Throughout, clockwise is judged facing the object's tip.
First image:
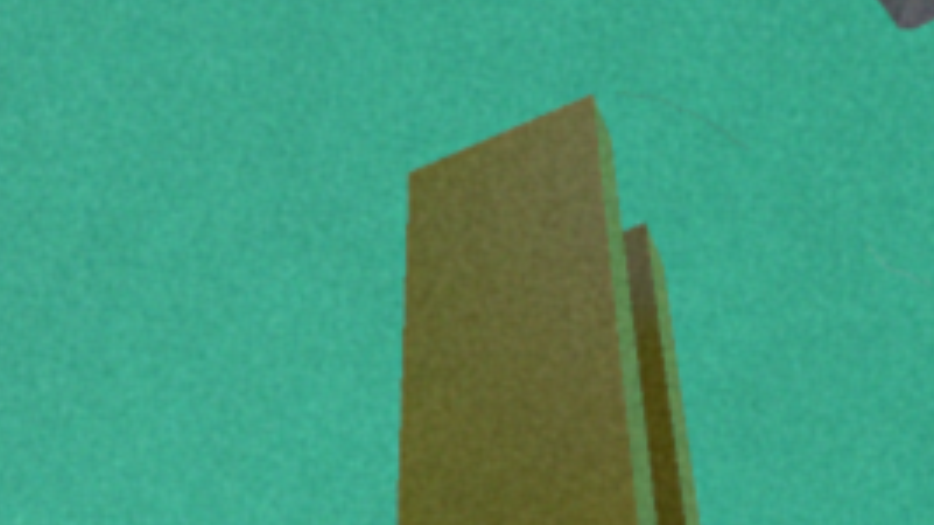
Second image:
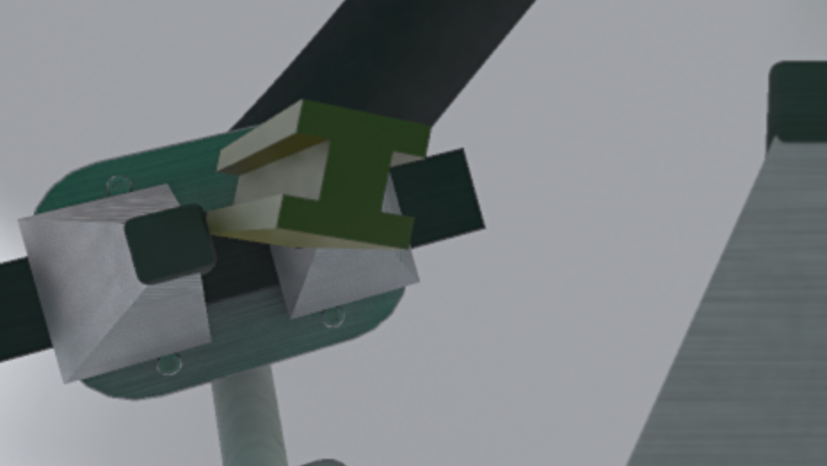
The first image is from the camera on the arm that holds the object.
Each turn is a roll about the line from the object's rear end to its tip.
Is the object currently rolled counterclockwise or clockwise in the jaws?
Clockwise
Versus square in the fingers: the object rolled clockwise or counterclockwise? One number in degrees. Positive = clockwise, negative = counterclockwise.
26
